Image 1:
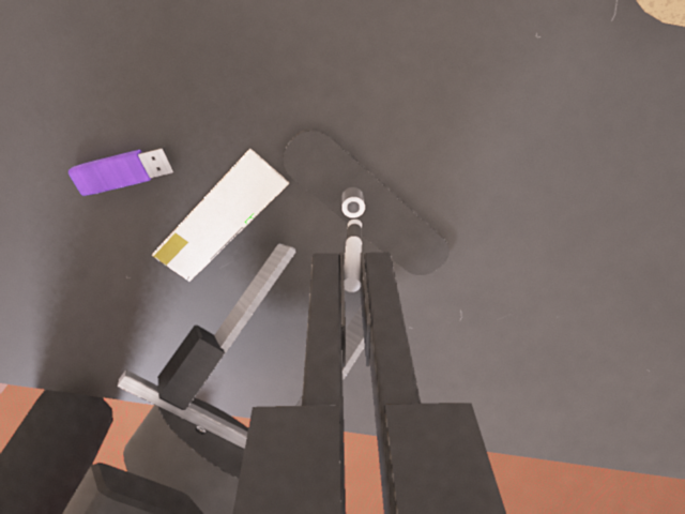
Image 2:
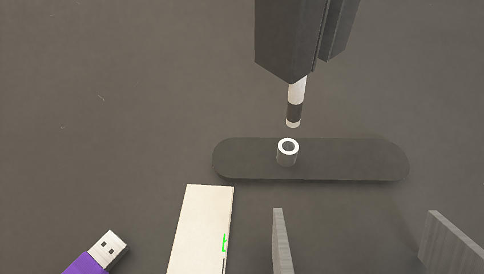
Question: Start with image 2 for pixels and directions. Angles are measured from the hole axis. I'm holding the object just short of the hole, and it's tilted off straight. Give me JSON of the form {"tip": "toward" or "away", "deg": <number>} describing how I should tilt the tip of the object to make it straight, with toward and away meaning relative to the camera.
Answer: {"tip": "toward", "deg": 3}

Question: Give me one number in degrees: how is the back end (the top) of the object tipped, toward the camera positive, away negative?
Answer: +3°

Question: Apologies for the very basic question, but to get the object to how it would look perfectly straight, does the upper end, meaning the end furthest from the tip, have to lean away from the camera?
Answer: Yes

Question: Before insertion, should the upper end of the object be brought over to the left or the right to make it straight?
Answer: right

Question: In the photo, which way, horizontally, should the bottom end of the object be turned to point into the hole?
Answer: Left

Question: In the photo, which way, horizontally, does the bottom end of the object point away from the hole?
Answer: Right
